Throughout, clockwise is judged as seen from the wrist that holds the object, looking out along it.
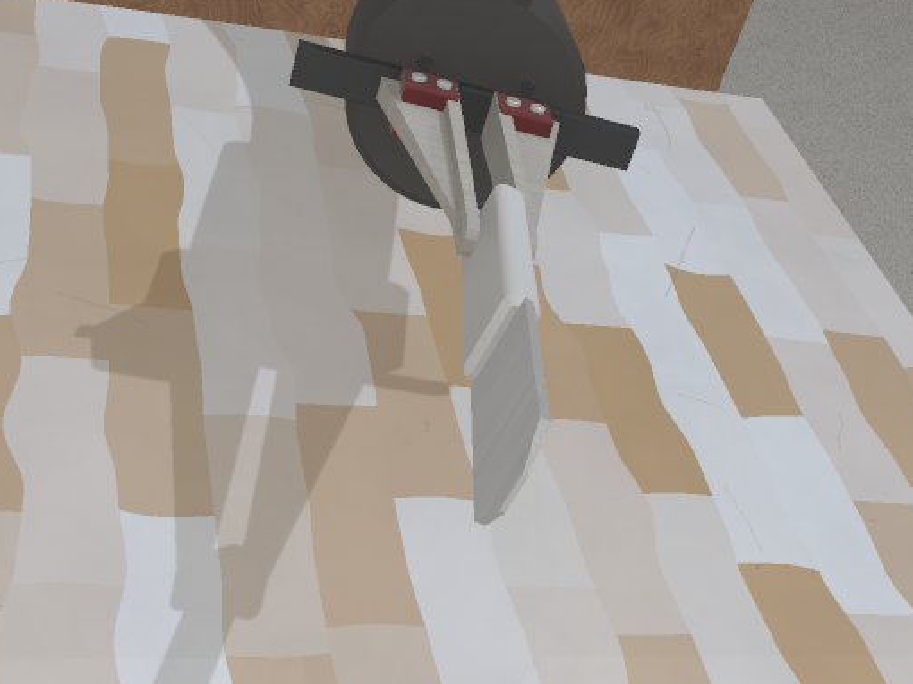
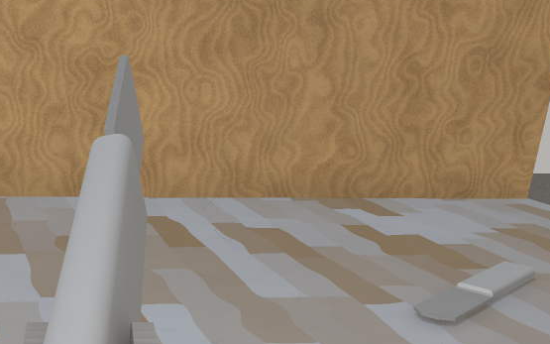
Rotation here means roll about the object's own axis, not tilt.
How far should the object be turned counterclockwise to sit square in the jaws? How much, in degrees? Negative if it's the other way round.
-13

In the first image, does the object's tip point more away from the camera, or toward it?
Toward
